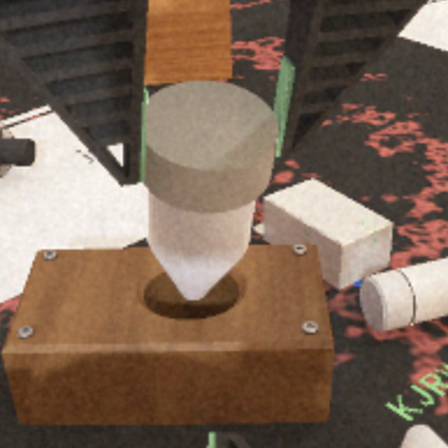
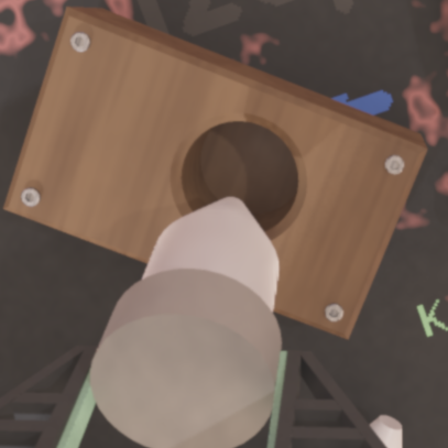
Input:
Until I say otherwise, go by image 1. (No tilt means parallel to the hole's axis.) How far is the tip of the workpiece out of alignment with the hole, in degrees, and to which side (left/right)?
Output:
5.1 degrees, left
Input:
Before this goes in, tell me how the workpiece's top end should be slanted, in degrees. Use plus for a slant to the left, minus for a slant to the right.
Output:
+5.1°
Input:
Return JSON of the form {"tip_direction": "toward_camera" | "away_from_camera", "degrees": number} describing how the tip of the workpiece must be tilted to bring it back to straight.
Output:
{"tip_direction": "toward_camera", "degrees": 16.7}
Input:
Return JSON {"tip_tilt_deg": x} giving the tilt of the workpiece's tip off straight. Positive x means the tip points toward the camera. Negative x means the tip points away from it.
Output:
{"tip_tilt_deg": -16.7}
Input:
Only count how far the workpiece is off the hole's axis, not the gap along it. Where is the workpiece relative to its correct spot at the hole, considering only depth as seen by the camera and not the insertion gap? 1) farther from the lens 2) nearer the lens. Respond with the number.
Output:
2
